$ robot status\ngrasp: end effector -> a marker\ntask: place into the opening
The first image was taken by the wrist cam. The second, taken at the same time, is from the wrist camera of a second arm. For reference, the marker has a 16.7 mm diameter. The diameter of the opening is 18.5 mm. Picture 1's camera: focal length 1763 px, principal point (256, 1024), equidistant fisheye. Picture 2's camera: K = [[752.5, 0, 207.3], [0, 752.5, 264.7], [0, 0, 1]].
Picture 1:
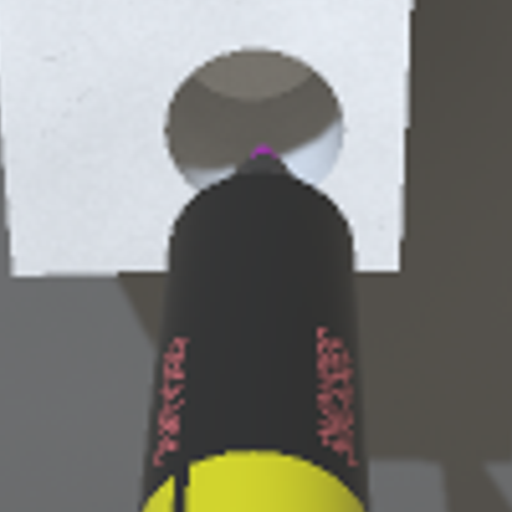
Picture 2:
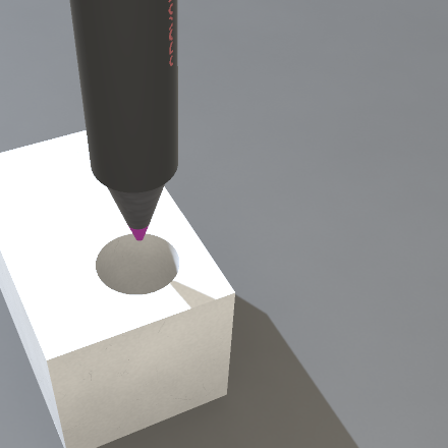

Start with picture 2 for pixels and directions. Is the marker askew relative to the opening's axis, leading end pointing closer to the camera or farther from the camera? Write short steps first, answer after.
If it were straight, the marker would be seen about 45° from end-on
It's seen about 41° from end-on
Its tail end leans 45 - 41 = 4° closer to the camera, so its leading end points farther from the camera
=> farther

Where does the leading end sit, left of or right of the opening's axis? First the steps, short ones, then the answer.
Leading end at (139, 237), opening at (137, 262)
Gap along the axis ≈ 7.2 mm
Pushed straight in, it lands at (140, 261)
Its miss has a component of 3.1 px right
Scale that way ≈ 4.56 px/mm
Offset = 3.1 / 4.56 = 0.7 mm
=> right

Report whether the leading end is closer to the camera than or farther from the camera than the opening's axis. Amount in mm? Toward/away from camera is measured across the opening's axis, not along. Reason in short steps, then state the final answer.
Picture 2: leading end at (139, 237), opening at (137, 262)
Picture 1: leading end at (263, 153), opening at (254, 130)
Let g be the gap along the axis, d the offset away from picture 2's camera, and s the offset to the right in picture 2
s ≈ 0.7 mm
In picture 2 it looks 5.3 mm out along the axis: 0.68 g + 0.73 d = 5.3
In picture 1 it looks 2.4 mm out along the axis: 0.36 g - 0.87 d + 0.35 s = 2.4
Solving: g = 7.2 mm, d = 0.5 mm
=> 0.5 mm farther

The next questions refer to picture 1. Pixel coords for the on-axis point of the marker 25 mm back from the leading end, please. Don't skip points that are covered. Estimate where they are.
(260, 269)

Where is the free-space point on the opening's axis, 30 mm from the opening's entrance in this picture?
(258, 248)

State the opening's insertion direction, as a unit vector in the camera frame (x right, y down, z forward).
[-0.01, -0.77, 0.64]

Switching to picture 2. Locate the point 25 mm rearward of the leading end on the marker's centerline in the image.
(133, 149)

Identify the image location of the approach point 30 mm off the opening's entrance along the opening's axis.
(131, 156)

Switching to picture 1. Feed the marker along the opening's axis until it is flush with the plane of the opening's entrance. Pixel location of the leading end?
(262, 128)

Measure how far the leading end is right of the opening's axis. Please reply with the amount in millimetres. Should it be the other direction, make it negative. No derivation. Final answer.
0.8

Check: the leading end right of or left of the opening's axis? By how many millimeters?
0.8 mm right
